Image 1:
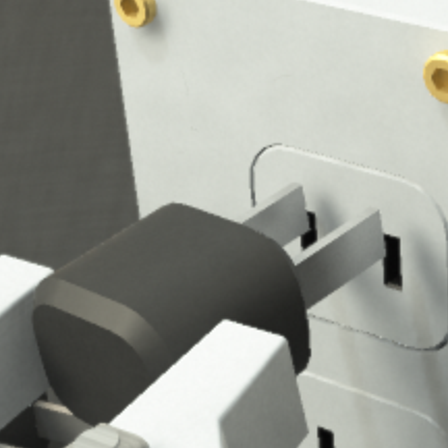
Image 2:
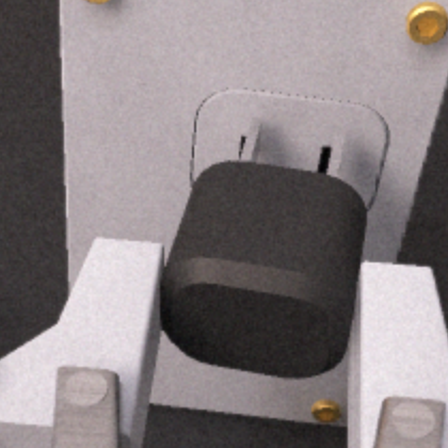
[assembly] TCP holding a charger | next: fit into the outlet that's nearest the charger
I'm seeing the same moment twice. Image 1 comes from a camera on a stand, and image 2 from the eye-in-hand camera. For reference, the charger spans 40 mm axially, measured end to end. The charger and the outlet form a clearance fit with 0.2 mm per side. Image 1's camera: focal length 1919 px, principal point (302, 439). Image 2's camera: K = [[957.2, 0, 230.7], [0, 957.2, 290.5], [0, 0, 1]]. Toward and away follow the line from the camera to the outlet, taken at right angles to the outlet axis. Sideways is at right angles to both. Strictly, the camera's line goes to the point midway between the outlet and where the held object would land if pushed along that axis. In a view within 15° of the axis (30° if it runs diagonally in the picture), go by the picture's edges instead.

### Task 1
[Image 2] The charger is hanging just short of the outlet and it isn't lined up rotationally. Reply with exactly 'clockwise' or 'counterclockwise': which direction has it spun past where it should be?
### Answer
counterclockwise

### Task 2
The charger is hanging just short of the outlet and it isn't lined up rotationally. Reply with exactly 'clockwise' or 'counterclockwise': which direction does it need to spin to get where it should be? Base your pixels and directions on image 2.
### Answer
clockwise

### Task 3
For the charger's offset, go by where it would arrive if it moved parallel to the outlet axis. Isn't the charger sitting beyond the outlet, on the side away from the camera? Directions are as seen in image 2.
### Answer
No

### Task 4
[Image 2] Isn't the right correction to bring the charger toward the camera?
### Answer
No

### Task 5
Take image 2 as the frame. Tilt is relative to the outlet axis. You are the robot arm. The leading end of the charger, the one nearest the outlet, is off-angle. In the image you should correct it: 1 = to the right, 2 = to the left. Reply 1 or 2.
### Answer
2

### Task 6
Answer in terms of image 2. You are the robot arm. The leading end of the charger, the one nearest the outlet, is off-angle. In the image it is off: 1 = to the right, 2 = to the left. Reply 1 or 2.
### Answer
1

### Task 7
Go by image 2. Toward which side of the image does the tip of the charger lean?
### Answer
Right

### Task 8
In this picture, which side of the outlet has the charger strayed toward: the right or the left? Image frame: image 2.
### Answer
It has strayed toward the right.

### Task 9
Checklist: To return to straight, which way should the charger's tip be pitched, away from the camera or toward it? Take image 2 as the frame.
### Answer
The tip should be pitched 3° away from the camera.

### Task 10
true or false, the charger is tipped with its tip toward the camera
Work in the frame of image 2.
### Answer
true

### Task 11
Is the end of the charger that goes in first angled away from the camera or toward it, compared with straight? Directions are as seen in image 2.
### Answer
toward
